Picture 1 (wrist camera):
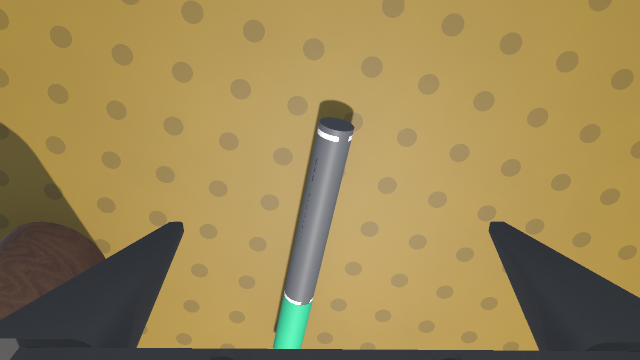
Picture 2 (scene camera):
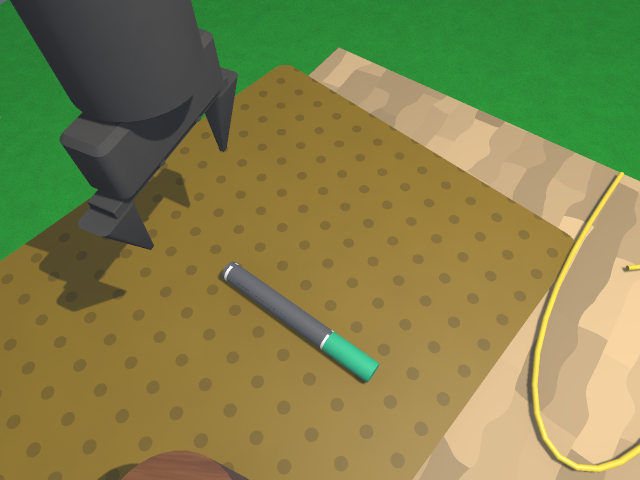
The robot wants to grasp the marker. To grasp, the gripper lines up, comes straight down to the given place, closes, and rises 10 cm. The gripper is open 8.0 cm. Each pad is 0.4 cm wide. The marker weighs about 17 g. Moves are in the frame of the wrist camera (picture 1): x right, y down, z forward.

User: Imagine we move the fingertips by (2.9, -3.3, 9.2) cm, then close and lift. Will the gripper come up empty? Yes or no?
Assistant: Yes

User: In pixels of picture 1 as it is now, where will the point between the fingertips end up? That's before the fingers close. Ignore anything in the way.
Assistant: (393, 134)
